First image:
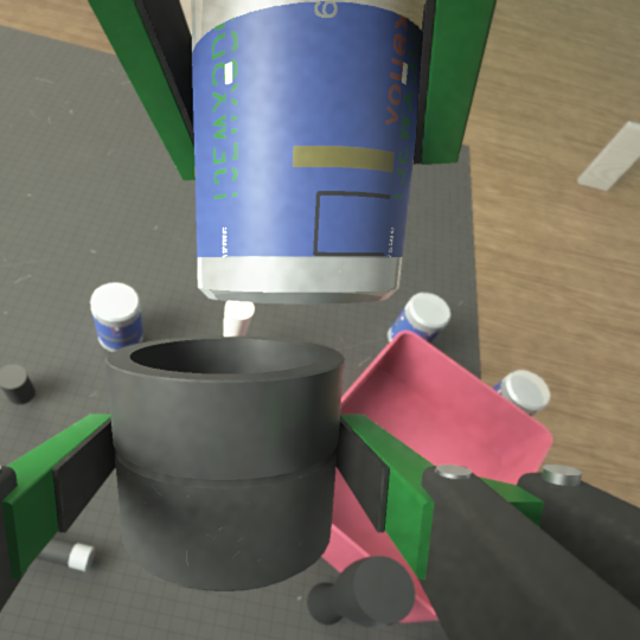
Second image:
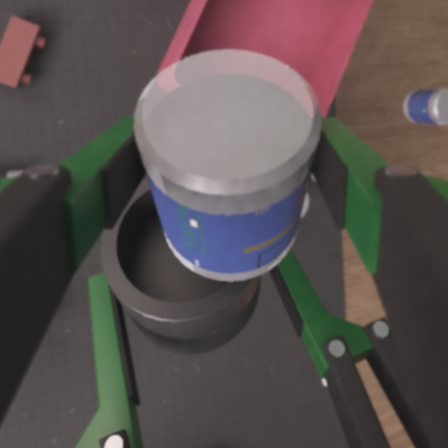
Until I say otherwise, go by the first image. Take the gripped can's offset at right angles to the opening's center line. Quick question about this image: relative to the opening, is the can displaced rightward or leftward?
It's displaced rightward.

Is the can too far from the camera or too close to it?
Too close to the camera, by 4.9 mm.

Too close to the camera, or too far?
Too close.
